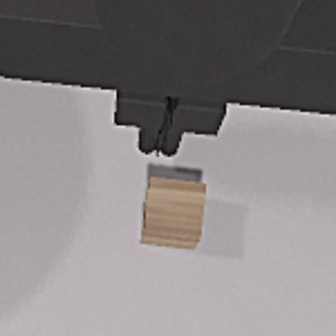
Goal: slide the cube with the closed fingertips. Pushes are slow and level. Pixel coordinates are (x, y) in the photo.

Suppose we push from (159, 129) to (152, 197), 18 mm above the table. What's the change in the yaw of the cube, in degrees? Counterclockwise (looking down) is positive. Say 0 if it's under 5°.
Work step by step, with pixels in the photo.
In the photo, it goes mostly down.
The center of mass is at (172, 214). Projected to the push's height, it's at (173, 210).
The push's line passes left of the center of mass.
Pushing down, left of the center of mass, turns it counterclockwise.
Answer: 37
